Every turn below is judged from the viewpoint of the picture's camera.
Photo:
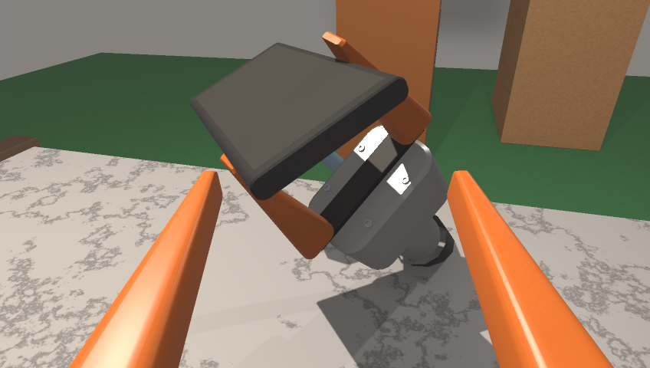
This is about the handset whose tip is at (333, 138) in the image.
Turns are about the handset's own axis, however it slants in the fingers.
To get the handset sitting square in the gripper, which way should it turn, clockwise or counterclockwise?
Counterclockwise
